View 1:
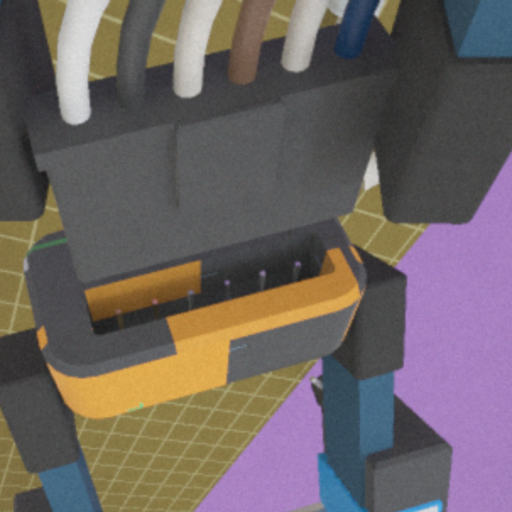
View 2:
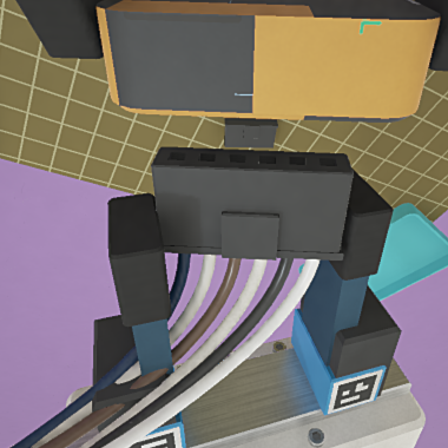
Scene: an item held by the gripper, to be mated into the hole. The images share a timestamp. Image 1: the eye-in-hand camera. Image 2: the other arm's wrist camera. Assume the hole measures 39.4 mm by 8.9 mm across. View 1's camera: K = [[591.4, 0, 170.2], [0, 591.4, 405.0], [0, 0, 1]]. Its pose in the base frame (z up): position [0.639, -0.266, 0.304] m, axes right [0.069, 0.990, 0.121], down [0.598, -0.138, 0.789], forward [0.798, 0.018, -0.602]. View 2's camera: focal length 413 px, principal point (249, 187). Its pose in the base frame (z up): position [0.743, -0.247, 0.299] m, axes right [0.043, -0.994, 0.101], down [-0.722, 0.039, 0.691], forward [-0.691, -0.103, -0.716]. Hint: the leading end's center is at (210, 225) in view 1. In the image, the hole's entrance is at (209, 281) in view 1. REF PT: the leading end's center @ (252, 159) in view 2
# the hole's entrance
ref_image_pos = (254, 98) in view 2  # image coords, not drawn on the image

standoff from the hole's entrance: 12.5 mm
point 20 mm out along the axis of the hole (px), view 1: (211, 184)
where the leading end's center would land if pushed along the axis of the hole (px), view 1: (209, 281)
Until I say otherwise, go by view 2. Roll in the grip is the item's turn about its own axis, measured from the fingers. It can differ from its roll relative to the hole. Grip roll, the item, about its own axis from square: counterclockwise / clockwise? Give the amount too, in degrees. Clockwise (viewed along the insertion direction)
19.0 deg counterclockwise
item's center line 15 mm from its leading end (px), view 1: (213, 134)
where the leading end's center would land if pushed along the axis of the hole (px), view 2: (254, 98)
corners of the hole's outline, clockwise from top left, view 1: (81, 291), (316, 230), (337, 271), (94, 337)
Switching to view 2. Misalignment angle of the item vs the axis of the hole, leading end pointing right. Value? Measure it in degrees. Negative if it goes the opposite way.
0.0
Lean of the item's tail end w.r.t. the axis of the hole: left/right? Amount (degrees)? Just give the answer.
0.0 deg
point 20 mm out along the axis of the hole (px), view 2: (251, 190)
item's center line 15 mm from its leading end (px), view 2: (250, 219)
